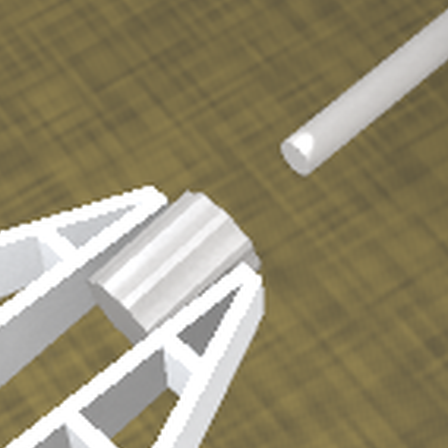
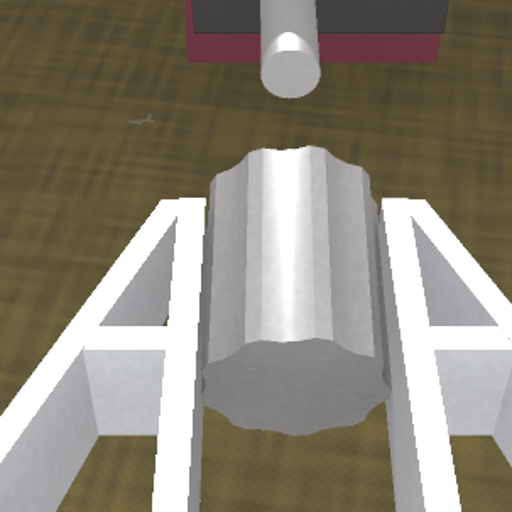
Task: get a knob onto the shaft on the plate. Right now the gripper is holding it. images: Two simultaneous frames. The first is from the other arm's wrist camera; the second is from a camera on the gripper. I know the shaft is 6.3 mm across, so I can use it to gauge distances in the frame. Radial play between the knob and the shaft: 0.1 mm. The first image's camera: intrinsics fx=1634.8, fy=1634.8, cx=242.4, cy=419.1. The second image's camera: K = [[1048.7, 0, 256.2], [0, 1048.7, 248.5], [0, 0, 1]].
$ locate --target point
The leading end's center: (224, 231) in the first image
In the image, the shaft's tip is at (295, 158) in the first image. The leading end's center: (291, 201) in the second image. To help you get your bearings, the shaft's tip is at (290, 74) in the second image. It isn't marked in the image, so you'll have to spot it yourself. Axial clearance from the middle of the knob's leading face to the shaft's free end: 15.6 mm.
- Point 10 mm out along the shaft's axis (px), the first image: (249, 195)
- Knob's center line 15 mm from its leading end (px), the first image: (154, 294)
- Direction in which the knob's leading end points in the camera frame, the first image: [0.71, -0.67, 0.20]
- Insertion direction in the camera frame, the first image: [0.71, -0.62, 0.32]
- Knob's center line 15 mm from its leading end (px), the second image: (293, 328)
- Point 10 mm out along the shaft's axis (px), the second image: (292, 134)
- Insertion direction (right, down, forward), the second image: [0.00, -0.71, 0.70]
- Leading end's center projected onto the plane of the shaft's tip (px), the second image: (288, 104)
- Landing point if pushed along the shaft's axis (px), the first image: (294, 173)
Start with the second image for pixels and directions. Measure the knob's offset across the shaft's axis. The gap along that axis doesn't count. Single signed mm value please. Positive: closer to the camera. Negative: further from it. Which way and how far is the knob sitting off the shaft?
-3.9
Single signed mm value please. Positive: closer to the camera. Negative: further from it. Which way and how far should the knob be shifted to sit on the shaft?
3.9
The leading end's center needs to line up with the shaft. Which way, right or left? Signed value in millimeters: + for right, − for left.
0.4
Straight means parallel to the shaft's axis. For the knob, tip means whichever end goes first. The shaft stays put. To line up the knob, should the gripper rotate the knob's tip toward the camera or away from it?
Rotate the tip 7° away from the camera.
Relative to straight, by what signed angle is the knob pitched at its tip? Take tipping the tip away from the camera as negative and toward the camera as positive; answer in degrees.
+7°
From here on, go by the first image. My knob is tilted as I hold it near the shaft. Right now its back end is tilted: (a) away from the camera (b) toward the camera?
a
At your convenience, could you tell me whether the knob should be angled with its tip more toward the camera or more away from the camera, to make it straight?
Away
